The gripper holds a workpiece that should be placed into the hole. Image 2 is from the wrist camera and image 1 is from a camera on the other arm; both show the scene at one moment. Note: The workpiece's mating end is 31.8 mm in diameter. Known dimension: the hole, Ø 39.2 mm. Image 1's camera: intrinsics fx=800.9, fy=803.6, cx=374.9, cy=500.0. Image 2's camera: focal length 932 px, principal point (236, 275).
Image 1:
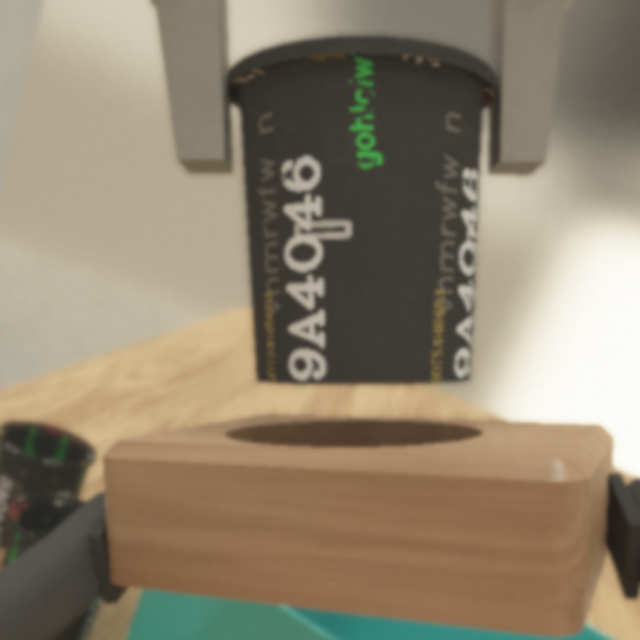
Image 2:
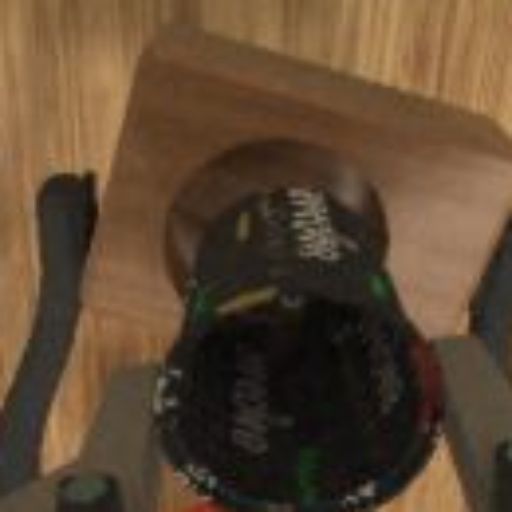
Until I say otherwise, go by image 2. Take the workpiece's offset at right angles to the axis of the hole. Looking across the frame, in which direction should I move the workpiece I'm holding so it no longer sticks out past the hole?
To the left.
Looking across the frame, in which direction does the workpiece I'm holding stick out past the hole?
To the right.
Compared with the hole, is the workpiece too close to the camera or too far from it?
Too far
